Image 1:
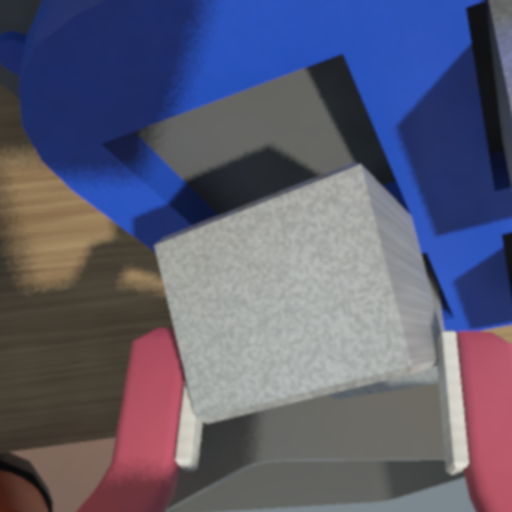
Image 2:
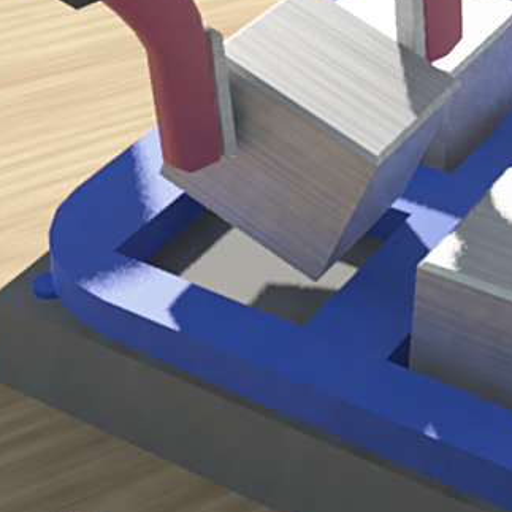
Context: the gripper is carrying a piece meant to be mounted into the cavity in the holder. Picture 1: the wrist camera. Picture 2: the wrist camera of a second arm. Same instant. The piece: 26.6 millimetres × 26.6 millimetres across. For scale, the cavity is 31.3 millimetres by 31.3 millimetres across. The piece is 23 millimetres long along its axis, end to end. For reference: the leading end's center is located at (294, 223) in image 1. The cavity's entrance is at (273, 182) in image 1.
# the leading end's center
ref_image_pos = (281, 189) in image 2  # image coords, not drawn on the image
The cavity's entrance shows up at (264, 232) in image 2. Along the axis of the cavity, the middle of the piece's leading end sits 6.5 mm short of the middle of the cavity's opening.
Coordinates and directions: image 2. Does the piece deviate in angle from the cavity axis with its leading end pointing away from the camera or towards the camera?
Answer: away

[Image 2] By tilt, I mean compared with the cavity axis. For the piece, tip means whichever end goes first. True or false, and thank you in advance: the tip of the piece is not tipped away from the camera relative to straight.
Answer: False

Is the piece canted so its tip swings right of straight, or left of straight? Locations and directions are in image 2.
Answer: Left

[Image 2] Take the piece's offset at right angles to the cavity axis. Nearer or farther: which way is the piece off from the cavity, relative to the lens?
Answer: Farther

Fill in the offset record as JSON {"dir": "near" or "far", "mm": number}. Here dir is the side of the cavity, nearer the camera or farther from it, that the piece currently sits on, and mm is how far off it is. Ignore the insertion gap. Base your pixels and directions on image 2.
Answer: {"dir": "far", "mm": 1}

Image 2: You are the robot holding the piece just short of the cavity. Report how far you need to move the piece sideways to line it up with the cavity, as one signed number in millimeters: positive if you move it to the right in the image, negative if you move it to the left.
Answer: -2 mm

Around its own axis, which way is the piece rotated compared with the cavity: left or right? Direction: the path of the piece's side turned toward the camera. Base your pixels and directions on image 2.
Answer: right

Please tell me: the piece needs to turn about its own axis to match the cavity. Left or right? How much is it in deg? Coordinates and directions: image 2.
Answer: left, 2 degrees

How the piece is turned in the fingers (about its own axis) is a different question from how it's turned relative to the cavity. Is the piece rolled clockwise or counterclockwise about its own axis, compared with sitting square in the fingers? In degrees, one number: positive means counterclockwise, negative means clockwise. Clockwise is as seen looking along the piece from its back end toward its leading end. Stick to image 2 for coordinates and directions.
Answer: 21
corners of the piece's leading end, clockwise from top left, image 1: (162, 237), (353, 162), (403, 212), (256, 263)
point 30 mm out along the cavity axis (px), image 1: (280, 391)
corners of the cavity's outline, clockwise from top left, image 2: (112, 251), (232, 151), (412, 213), (302, 326)
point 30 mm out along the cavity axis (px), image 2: (267, 49)
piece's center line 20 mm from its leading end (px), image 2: (331, 83)
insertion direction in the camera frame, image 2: [0.02, 0.82, 0.58]
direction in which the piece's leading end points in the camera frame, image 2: [-0.29, 0.70, 0.65]
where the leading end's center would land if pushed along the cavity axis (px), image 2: (280, 226)
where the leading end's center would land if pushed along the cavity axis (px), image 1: (293, 183)
